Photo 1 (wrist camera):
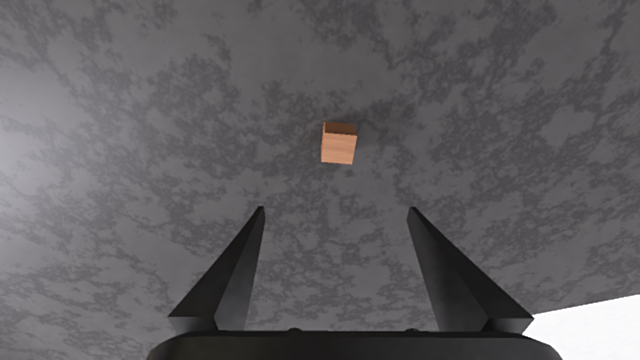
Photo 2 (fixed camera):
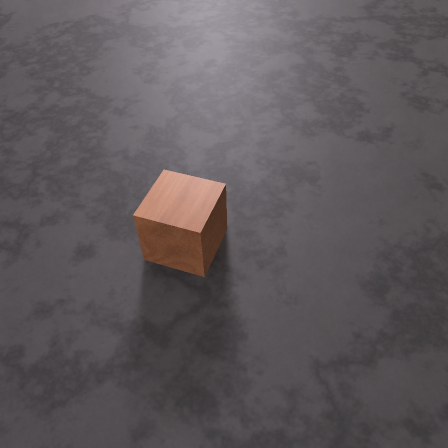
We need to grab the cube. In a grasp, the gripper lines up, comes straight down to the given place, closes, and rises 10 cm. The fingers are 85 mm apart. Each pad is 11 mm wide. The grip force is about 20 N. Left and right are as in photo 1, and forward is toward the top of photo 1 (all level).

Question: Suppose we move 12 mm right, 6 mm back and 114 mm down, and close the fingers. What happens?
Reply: It's held firmly, and lifts cleanly.
